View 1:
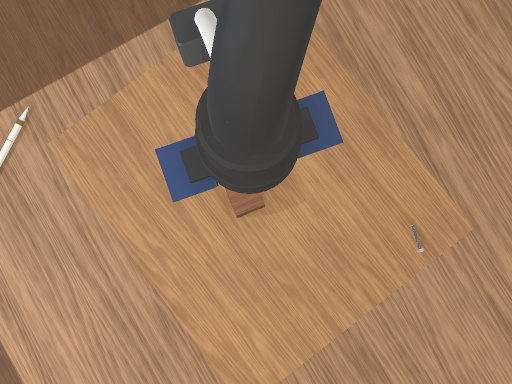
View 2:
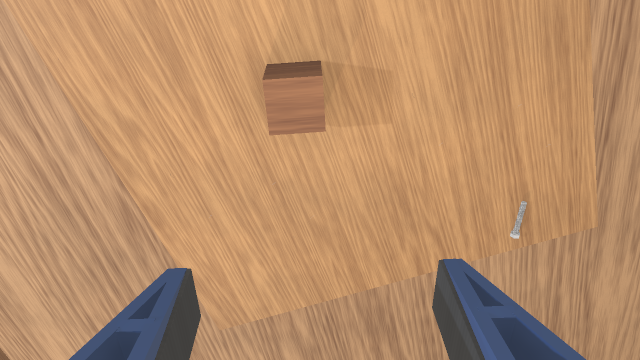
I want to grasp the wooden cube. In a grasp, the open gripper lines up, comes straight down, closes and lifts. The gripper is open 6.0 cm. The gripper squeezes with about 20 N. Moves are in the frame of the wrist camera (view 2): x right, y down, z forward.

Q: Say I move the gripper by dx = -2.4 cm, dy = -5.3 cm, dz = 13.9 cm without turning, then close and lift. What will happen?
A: The fingers miss it, and close on air.
